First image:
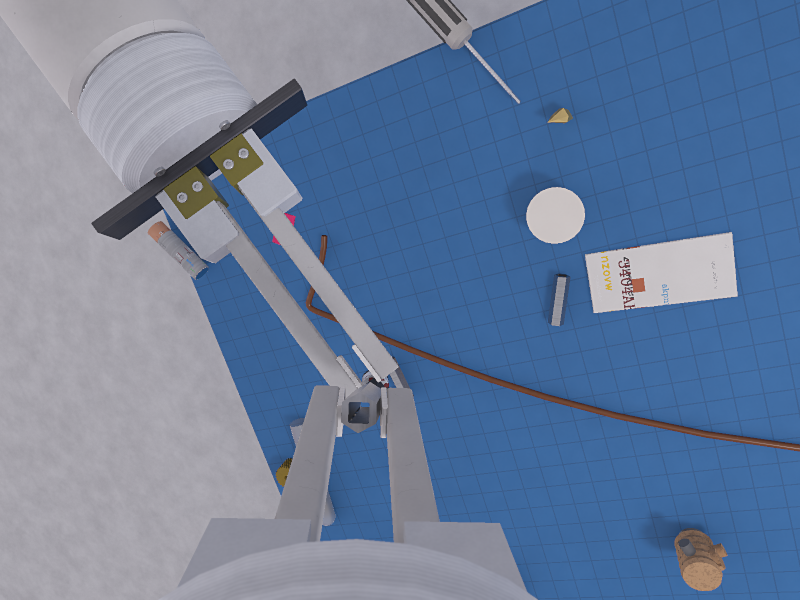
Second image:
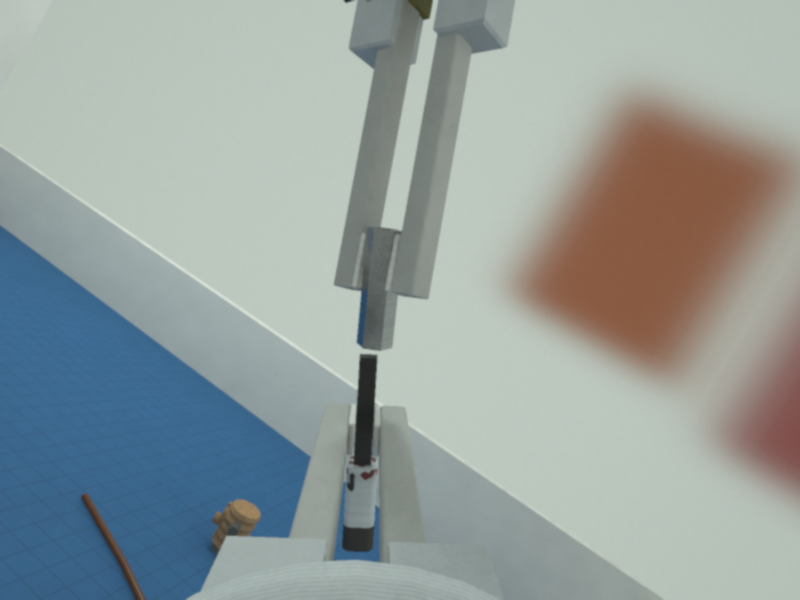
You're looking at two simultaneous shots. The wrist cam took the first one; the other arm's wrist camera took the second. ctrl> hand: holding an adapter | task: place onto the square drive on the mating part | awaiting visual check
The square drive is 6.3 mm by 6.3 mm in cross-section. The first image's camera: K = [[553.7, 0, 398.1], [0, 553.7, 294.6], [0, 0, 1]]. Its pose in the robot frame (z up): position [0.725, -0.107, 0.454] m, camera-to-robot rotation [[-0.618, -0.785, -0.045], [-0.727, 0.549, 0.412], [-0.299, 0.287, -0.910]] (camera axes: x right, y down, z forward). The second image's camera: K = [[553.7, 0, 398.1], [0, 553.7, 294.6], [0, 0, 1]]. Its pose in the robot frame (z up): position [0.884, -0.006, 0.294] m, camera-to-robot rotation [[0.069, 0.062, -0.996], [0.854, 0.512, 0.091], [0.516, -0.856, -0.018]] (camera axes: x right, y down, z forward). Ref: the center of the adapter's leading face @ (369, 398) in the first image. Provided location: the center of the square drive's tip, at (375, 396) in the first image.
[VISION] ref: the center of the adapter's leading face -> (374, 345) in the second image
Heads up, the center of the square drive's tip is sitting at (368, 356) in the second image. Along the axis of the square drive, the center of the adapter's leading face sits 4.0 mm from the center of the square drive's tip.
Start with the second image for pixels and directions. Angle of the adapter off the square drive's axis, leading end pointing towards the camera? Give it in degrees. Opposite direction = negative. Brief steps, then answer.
If it were straight, the adapter would be seen about 78° from end-on
It's seen about 74° from end-on
Its back end leans 78 - 74 = 4° closer to the camera, so its leading end points farther from the camera
Answer: -4

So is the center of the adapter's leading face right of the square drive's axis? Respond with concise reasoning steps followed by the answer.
Leading end at (374, 345), square drive at (368, 356)
Gap along the axis ≈ 4.0 mm
Pushed straight on, it lands at (373, 357)
Its miss has a component of 5.1 px right
Scale that way ≈ 2.83 px/mm
Offset = 5.1 / 2.83 = 1.8 mm
Answer: Yes

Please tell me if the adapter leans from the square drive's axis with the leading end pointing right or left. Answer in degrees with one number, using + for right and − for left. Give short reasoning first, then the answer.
Leading end at (374, 345)
30 mm back along its center line: (382, 261)
If it were straight, that would be at (379, 260)
The difference has a component of 3.3 px right
At about 2.91 px/mm, that's 3.3 / 2.91 = 1.1 mm
Its back end leans asin(1.1 / 30) = 2° that way, so its leading end points left
Answer: -2

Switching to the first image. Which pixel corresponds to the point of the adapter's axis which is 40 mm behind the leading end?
(359, 412)

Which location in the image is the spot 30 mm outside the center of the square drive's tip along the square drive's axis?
(374, 408)

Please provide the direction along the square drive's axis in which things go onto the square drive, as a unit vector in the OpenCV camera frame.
[-0.04, 0.04, 1.00]

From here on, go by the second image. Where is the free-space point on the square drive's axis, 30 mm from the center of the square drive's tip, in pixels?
(373, 271)

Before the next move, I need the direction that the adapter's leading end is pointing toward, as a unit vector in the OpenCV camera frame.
[-0.10, 0.98, 0.18]

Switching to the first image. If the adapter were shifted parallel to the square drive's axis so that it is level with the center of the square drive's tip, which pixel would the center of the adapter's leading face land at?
(369, 397)
